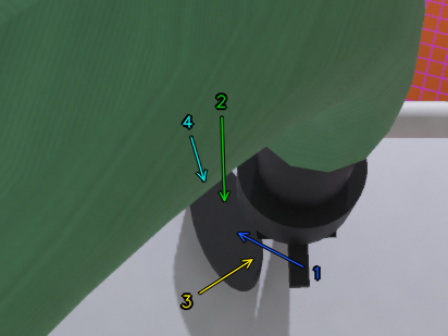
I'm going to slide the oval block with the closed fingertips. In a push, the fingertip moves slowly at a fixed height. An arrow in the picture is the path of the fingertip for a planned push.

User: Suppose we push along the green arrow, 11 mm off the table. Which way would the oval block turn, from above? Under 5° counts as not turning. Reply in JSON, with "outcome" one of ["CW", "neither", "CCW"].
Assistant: {"outcome": "CCW"}
